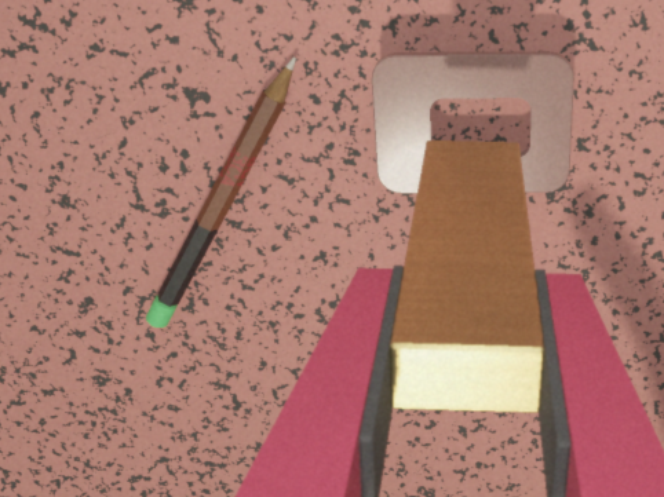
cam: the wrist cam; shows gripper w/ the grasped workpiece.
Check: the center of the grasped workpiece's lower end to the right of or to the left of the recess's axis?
left
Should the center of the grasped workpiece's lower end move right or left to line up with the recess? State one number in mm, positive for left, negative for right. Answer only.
-1.9
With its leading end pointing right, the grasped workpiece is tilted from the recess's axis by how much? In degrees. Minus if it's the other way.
0
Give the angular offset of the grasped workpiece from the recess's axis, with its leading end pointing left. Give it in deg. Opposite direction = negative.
0
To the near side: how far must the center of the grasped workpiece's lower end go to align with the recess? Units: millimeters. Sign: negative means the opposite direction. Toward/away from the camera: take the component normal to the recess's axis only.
-4.3
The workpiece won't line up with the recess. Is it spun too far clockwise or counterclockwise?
It's spun 2° too far clockwise.
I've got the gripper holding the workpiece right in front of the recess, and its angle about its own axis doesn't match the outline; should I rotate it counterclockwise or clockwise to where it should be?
Rotate it 2° counterclockwise.
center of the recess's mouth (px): [480, 128]
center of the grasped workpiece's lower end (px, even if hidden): [472, 163]
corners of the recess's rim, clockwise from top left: [429, 98], [531, 97], [530, 157], [431, 158]
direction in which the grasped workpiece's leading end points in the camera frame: [0.02, -0.42, 0.91]
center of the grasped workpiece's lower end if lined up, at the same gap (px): [480, 180]
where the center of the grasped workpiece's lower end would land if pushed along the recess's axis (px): [473, 112]
